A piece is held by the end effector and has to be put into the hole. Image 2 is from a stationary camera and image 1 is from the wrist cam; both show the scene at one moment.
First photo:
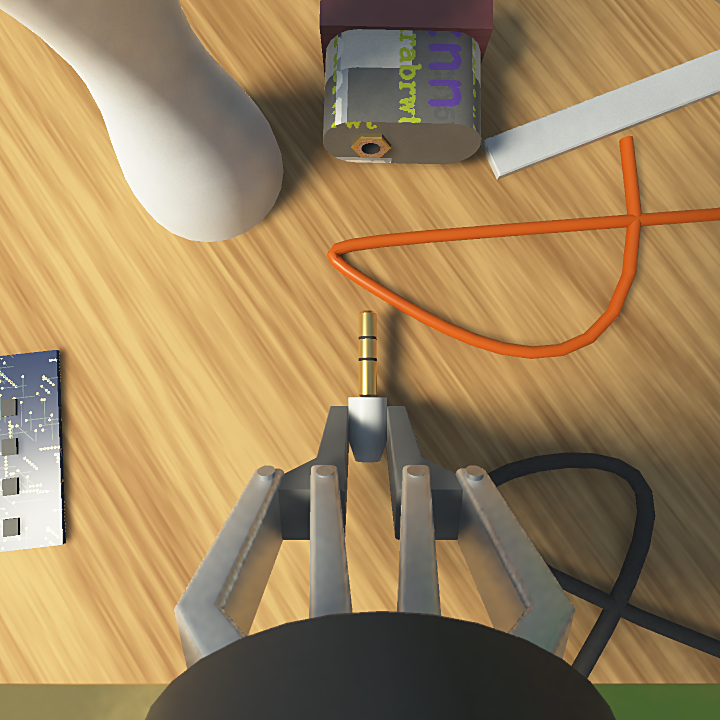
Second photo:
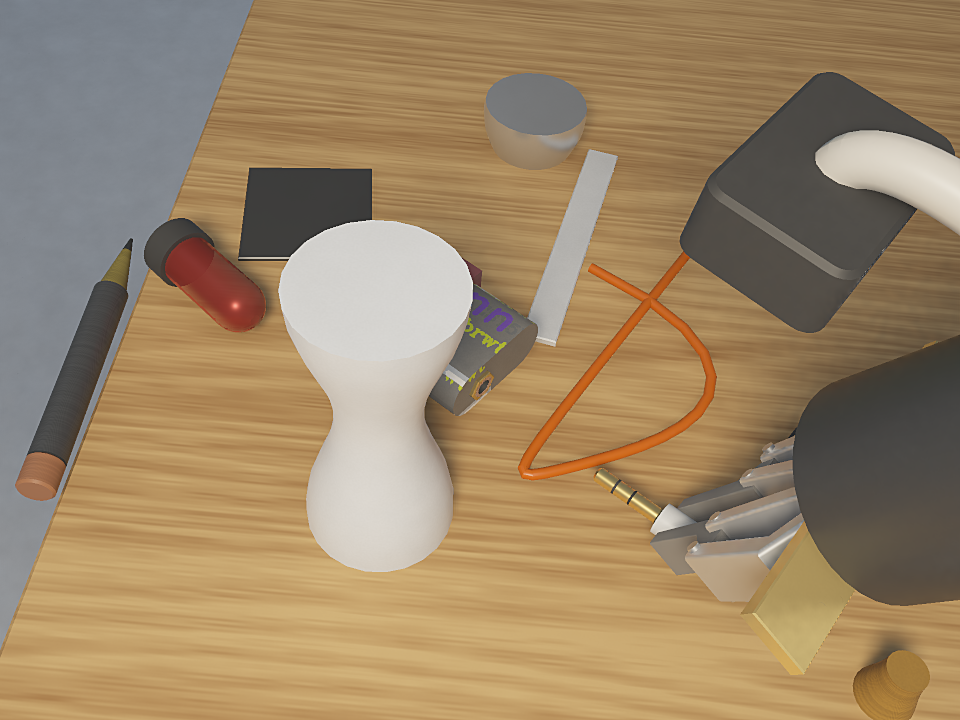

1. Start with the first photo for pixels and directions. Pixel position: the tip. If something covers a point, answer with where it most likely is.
(367, 311)

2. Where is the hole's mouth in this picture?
(370, 148)

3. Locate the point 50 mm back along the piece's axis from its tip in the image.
(367, 456)

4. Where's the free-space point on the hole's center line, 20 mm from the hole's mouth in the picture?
(369, 201)

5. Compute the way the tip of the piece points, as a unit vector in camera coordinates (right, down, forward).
[0.00, -1.00, 0.09]

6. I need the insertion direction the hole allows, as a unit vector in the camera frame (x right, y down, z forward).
[0.02, -0.99, 0.12]

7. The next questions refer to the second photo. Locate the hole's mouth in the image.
(483, 386)

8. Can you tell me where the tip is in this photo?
(596, 473)

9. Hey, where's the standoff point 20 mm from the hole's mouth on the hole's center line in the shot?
(521, 413)

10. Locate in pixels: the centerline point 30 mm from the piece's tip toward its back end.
(660, 517)

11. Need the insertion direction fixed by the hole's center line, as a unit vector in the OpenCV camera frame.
[-0.76, -0.53, 0.37]

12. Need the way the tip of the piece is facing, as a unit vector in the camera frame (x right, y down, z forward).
[-0.78, -0.53, 0.33]

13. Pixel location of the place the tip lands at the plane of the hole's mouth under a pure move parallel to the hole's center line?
(483, 392)

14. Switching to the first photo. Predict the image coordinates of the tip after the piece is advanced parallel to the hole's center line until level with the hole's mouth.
(370, 155)

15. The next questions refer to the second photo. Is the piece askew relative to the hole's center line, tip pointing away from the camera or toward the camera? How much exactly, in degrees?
toward, 2.1°

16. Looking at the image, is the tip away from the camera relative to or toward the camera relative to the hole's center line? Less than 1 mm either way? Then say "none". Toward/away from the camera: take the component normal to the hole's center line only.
away

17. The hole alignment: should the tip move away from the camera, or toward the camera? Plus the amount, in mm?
toward, 3.4 mm

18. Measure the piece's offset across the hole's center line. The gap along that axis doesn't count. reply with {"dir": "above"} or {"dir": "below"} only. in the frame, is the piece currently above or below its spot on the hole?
{"dir": "below"}

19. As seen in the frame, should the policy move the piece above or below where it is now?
Above

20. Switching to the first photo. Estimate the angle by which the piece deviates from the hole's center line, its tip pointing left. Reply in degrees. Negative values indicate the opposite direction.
1.3
